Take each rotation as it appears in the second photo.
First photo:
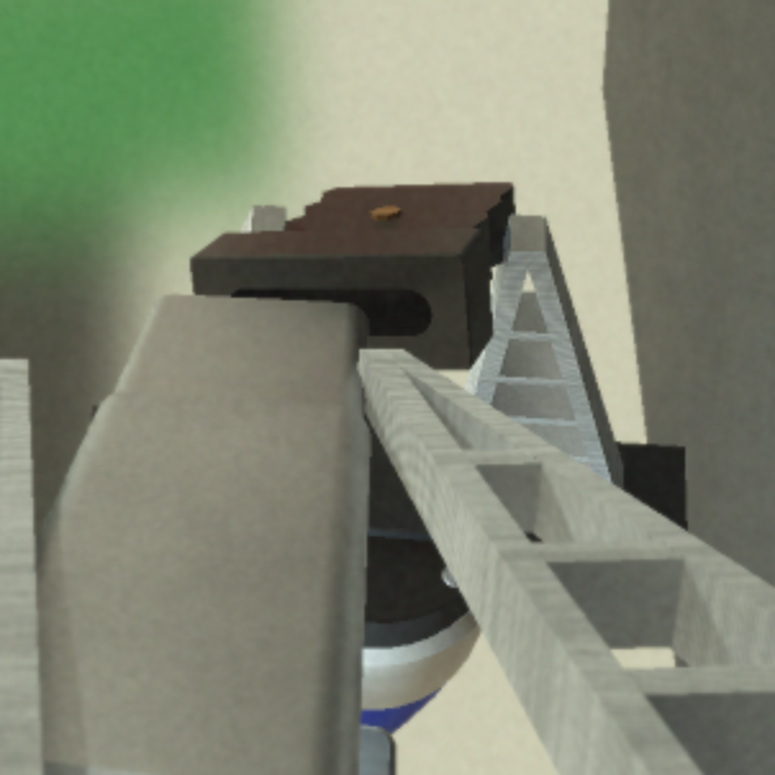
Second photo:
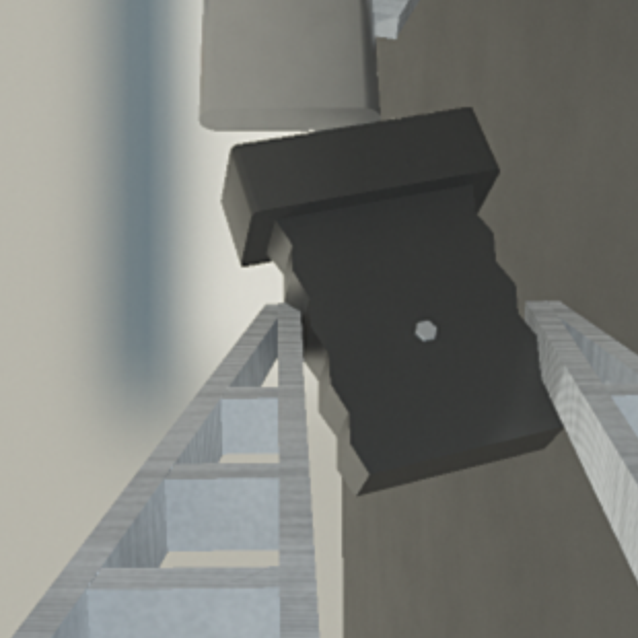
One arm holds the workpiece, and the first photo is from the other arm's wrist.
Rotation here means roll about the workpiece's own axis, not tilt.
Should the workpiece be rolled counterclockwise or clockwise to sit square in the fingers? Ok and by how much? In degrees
8 degrees counterclockwise
